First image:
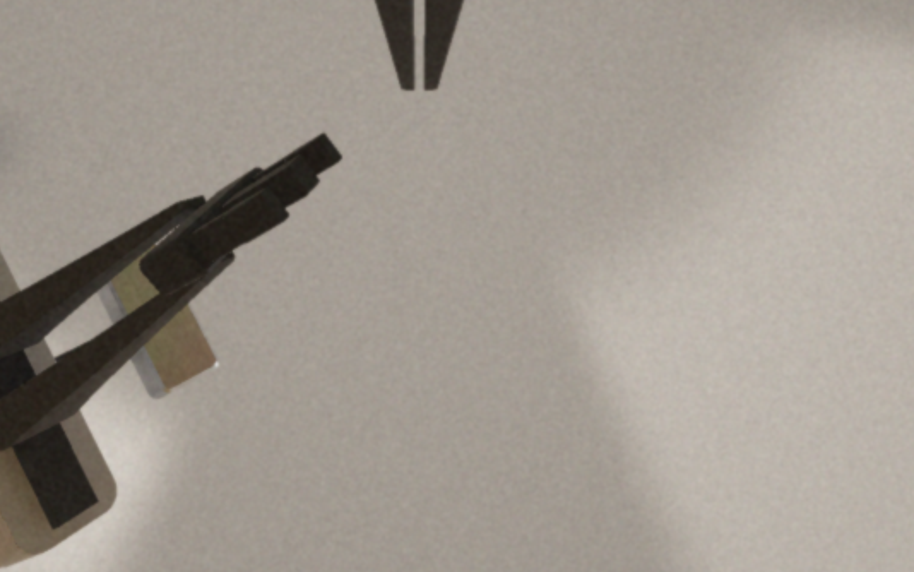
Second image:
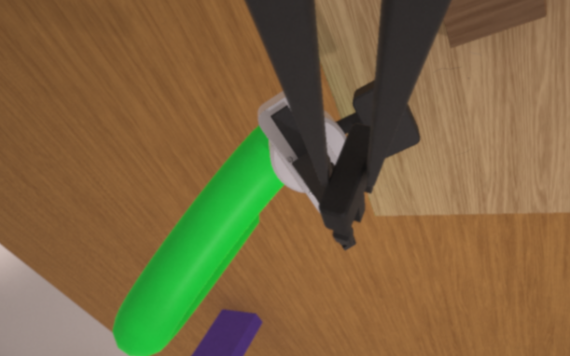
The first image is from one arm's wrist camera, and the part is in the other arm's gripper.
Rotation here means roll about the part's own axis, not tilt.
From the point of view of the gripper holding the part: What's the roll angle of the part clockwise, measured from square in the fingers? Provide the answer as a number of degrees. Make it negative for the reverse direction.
20
